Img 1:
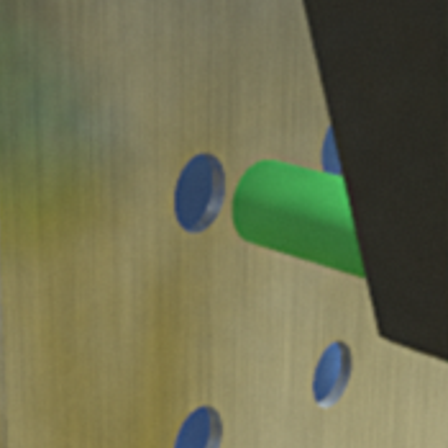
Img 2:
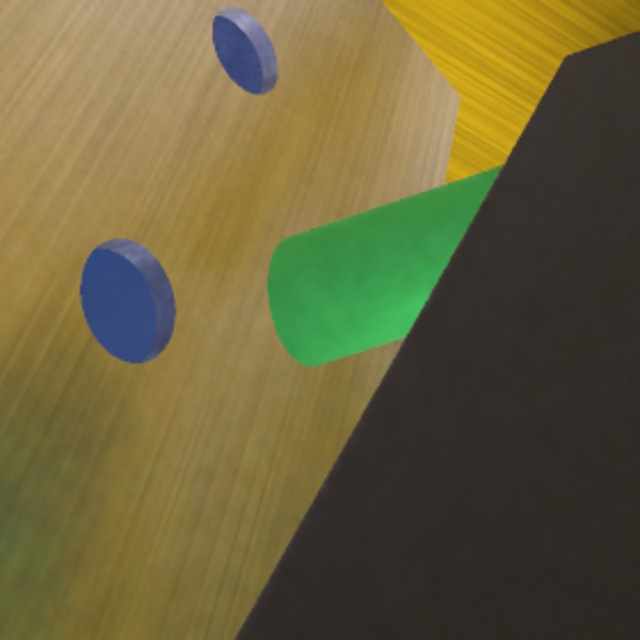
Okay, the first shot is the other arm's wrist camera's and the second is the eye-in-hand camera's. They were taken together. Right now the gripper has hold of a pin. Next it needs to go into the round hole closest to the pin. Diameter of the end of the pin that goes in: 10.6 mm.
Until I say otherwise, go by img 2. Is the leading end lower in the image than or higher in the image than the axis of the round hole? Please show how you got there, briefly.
Leading end at (303,299), round hole at (129,299)
Gap along the axis ≈ 14.9 mm
Pushed straight in, it lands at (163,368)
Its miss has a component of 77.2 px toward the bottom of the picture
Scale that way ≈ 11.89 px/mm
Offset = 77.2 / 11.89 = 6.5 mm
Answer: lower
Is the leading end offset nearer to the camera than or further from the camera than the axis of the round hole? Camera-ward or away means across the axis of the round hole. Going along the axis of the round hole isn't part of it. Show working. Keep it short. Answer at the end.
Img 2: leading end at (303,299), round hole at (129,299)
Img 1: leading end at (262,201), round hole at (200,193)
Let g be the gap along the axis, d the offset away from img 2's camera, and s the offset downward in img 2
s ≈ 6.5 mm
In img 2 it looks 11.8 mm out along the axis: 0.76 g + 0.64 d - 0.02 s = 11.8
In img 1 it looks -0.7 mm across the axis (down is positive): 0.97 d - 0.24 s = -0.7
Solving: g = 15.0 mm, d = 0.9 mm
Answer: further
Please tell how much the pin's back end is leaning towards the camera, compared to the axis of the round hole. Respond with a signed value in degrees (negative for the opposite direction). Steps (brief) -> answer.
Leading end at (303,299)
10 mm back along its center line: (411,264)
If it were straight, that would be at (402,251)
The difference has a component of 4.6 px further from the camera
At about 6.42 px/mm, that's 4.6 / 6.42 = 0.7 mm
Its back end leans asin(0.7 / 10) = 4° that way, so its leading end points nearer to the camera
Answer: -4
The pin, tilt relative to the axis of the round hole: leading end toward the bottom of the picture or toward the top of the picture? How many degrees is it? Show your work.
Leading end at (303,299)
10 mm back along its center line: (411,264)
If it were straight, that would be at (402,251)
The difference has a component of 16.1 px toward the bottom of the picture
At about 12.49 px/mm, that's 16.1 / 12.49 = 1.3 mm
Its back end leans asin(1.3 / 10) = 7° that way, so its leading end points toward the top of the picture
Answer: up, 7°
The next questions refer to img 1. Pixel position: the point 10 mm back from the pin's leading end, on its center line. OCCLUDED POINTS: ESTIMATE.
(322,218)
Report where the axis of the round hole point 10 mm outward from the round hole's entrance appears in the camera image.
(260,207)
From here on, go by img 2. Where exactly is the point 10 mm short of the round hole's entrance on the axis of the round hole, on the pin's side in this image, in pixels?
(221,252)
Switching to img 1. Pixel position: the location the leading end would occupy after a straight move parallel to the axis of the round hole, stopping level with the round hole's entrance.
(171,181)
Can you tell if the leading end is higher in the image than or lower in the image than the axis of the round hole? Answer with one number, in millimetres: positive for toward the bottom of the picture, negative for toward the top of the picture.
-0.7
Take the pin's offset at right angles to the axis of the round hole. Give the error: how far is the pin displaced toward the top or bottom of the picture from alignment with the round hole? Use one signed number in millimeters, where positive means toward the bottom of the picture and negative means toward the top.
-0.7 mm
